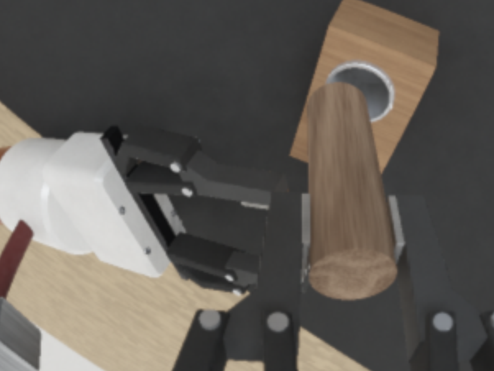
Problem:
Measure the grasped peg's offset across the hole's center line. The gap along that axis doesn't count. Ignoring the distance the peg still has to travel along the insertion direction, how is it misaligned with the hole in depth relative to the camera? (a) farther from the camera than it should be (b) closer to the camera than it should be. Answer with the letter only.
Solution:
a

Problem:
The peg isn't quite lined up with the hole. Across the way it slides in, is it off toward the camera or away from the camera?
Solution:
away

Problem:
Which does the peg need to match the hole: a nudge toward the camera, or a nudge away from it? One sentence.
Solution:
It needs a nudge toward the camera.

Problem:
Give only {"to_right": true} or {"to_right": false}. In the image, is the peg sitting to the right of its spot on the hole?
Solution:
{"to_right": false}

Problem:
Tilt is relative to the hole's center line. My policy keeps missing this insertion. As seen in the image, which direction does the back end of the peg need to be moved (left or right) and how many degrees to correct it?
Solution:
Left, 16 degrees

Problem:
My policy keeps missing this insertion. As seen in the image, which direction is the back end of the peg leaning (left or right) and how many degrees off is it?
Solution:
Right, 16 degrees

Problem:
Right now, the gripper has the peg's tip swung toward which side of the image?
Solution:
Left

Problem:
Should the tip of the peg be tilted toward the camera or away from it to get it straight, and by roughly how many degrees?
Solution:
Toward the camera, 7°

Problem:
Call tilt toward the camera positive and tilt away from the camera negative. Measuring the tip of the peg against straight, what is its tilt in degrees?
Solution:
-7°

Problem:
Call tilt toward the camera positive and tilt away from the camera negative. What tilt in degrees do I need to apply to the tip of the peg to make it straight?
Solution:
+7°
